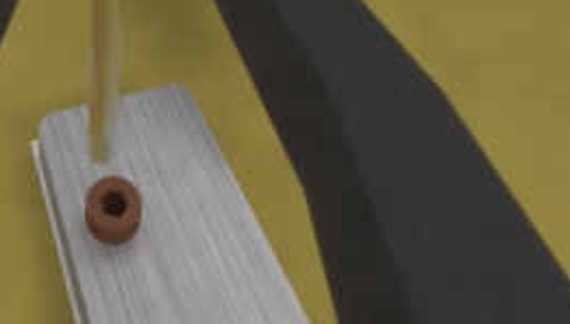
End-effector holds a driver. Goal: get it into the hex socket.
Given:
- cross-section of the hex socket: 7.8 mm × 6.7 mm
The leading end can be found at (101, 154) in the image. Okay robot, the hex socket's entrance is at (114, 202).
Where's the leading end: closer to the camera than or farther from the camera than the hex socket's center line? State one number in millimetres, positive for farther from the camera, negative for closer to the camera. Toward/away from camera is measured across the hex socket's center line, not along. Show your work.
Leading end at (101, 154), hex socket at (114, 202)
Gap along the axis ≈ 23.9 mm
Pushed straight in, it lands at (97, 211)
Its miss has a component of 10.9 px closer to the camera
Scale that way ≈ 3.67 px/mm
Offset = 10.9 / 3.67 = 3.0 mm
Answer: -3.0

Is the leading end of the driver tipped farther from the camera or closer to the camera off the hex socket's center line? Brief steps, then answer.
Leading end at (101, 154)
30 mm back along its center line: (104, 64)
If it were straight, that would be at (107, 70)
The difference has a component of 6.0 px farther from the camera
At about 3.48 px/mm, that's 6.0 / 3.48 = 1.7 mm
Its back end leans asin(1.7 / 30) = 3° that way, so its leading end points closer to the camera
Answer: closer
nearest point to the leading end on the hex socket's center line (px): (118, 145)
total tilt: 4°
